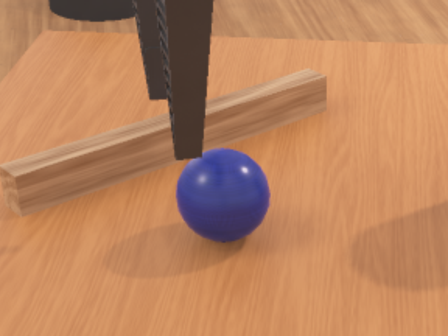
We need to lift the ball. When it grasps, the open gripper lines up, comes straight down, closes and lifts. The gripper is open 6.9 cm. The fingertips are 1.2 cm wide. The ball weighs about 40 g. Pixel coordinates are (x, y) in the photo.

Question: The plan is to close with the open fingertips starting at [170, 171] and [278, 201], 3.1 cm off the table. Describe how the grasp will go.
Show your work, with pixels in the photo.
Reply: Way in: clear.
The fingers overlap it by 1.9 cm from their tips.
Width at the pads: 4.7 cm
Once gripped, the pads press on it about 10° from head-on.
Weight: about 40 g
Center of mass: [223, 195], 0.1 cm horizontally from the middle of where it's gripped
The pads can hold that.
Answer: It's held firmly, and lifts cleanly.
